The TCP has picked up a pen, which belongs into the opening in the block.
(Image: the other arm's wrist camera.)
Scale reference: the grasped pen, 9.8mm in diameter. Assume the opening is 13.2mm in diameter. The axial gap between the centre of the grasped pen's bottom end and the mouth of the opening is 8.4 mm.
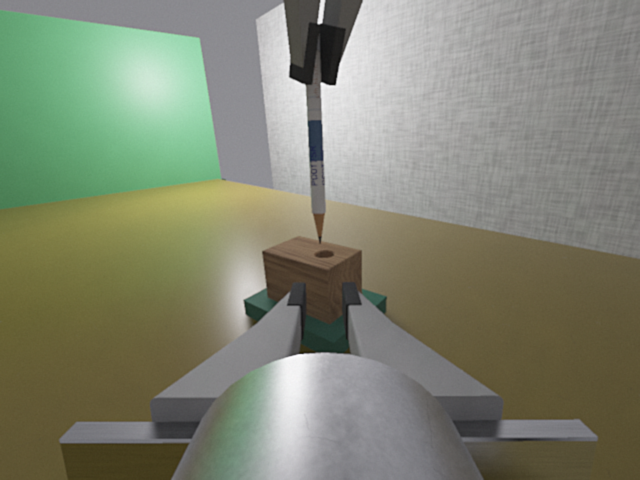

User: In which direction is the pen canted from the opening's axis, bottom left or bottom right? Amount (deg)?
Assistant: left, 1°
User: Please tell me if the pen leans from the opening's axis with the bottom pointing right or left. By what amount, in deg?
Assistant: left, 1°
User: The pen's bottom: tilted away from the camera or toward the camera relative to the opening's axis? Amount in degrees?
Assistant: toward, 7°
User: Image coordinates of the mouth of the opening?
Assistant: (324, 254)
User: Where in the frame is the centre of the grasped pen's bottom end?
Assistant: (320, 243)
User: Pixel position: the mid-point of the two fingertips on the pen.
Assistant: (312, 81)
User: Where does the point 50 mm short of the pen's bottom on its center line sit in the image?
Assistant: (316, 168)
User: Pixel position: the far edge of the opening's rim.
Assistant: (324, 250)
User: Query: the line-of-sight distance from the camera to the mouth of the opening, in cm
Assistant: 21.2 cm
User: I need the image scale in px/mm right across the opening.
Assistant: 1.4
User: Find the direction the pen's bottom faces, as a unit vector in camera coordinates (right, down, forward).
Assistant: [0.04, 0.97, 0.22]
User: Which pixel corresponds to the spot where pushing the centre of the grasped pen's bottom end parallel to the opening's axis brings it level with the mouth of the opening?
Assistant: (320, 255)
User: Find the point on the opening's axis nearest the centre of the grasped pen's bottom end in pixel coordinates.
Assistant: (324, 242)
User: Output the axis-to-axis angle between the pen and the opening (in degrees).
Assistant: 7°
